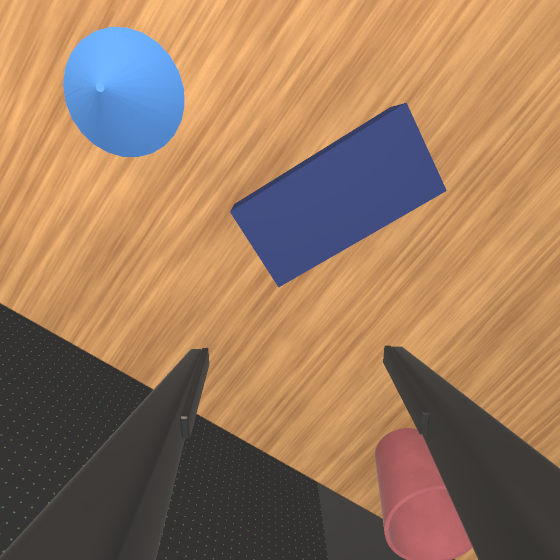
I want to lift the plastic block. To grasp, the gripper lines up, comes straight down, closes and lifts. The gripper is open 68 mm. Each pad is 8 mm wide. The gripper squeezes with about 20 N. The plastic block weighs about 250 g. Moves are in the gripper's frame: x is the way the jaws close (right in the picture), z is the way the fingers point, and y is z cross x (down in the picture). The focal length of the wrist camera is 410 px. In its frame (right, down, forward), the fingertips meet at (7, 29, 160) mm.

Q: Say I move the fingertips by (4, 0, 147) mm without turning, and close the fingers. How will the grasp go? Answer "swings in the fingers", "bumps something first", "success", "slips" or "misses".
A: slips

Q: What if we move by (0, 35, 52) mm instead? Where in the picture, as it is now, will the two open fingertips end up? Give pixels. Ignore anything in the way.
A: (226, 366) and (352, 364)

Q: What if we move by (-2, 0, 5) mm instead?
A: (204, 349) and (374, 347)
